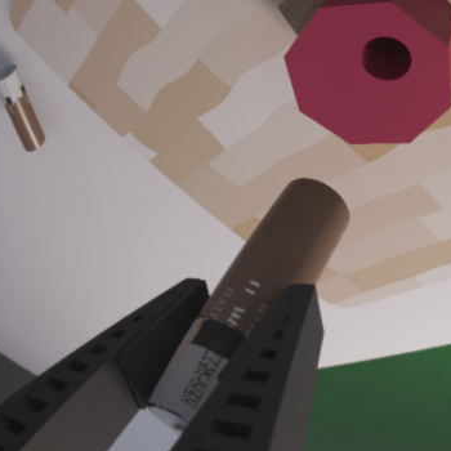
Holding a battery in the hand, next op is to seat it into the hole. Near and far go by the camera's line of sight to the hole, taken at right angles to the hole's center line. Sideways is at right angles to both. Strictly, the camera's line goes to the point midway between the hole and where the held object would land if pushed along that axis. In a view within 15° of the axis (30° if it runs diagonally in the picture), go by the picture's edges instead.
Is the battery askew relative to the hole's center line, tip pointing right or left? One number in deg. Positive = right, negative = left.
11
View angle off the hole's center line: 32 deg
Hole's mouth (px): (385, 59)
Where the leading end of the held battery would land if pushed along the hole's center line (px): (377, 52)

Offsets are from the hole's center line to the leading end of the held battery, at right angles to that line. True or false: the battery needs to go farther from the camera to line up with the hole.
True

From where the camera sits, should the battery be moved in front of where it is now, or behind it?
behind
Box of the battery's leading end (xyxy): [284, 177, 350, 234]
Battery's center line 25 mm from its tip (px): (275, 272)

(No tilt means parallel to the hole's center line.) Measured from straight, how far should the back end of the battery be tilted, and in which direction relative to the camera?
2°, away from the camera
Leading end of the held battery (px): (316, 207)

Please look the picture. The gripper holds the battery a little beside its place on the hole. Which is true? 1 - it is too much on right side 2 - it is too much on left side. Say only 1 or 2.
2

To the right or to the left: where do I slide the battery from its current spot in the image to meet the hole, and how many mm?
To the right, 4.6 mm
